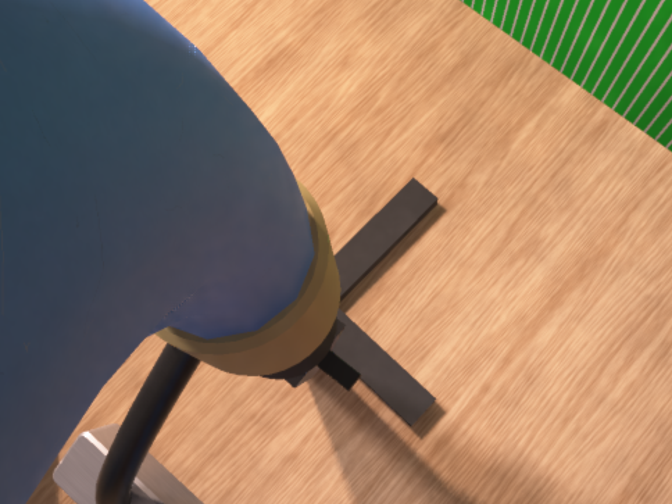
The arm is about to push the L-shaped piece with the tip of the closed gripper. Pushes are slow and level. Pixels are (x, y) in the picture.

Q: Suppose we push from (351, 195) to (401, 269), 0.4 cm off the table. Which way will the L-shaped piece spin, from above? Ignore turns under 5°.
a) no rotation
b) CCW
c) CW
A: c
